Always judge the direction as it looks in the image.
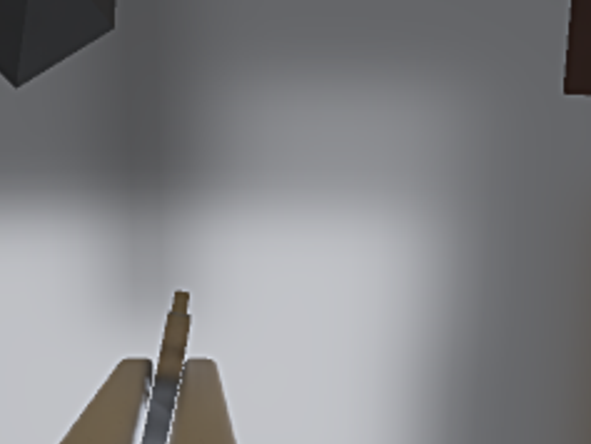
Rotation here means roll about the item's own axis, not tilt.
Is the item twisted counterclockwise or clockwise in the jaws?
clockwise

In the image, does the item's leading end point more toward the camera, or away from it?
away

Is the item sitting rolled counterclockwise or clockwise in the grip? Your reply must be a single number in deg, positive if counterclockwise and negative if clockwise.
-12
